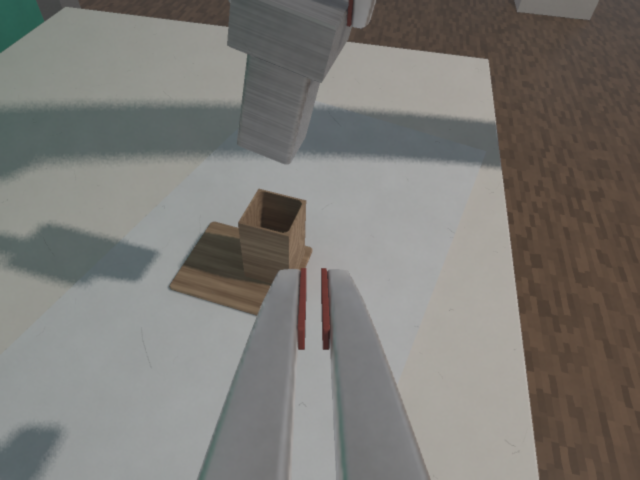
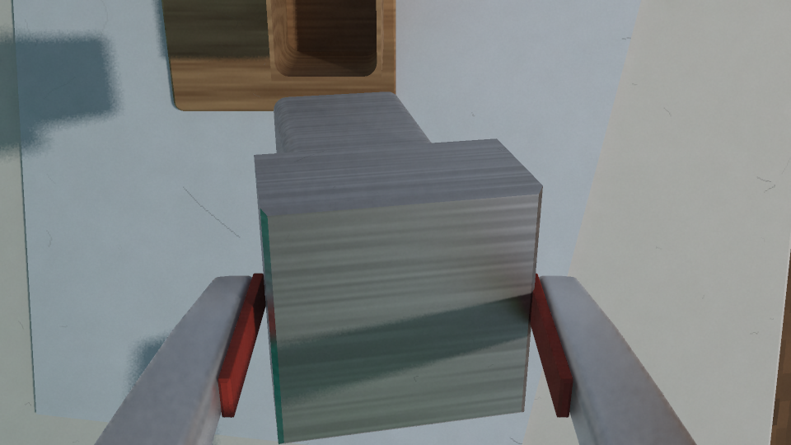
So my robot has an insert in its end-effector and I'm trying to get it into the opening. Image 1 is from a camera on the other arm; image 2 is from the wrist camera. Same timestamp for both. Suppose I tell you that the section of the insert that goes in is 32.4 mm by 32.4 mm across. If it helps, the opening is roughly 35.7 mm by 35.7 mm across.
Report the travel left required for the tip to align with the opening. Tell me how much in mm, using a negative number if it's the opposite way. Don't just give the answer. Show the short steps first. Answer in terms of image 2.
Tip at (339, 154), opening at (324, 25)
Gap along the axis ≈ 79.0 mm
Pushed straight in, it lands at (353, 77)
Its miss has a component of 27.5 px right
Scale that way ≈ 2.88 px/mm
Offset = 27.5 / 2.88 = 9.5 mm
Answer: 9.5
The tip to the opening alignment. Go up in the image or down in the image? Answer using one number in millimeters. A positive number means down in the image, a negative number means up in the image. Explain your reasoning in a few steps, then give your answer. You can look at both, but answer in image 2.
Tip at (339, 154), opening at (324, 25)
Gap along the axis ≈ 79.0 mm
Pushed straight in, it lands at (353, 77)
Its miss has a component of 51.9 px down in the image
Scale that way ≈ 2.87 px/mm
Offset = 51.9 / 2.87 = 18.1 mm
Answer: -18.1
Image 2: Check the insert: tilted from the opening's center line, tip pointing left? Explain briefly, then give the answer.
Tip at (339, 154)
50 mm back along its center line: (371, 235)
If it were straight, that would be at (323, 238)
The difference has a component of 47.8 px right
At about 4.85 px/mm, that's 47.8 / 4.85 = 9.9 mm
Its rear end leans asin(9.9 / 50) = 11° that way, so its tip points left
Answer: Yes
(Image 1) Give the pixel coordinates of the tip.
(272, 138)
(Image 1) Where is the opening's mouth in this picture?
(272, 211)
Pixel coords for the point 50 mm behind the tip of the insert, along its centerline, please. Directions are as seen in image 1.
(287, 60)
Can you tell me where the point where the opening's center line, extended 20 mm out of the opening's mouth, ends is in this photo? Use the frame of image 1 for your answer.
(271, 191)
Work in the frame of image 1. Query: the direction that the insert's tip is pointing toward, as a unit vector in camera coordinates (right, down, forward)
[-0.22, 0.60, 0.77]
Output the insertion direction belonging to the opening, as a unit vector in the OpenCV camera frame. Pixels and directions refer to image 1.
[-0.03, 0.66, 0.75]
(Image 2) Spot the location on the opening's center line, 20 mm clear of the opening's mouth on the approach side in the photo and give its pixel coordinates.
(319, 37)
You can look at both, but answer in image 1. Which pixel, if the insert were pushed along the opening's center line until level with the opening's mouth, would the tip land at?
(276, 231)
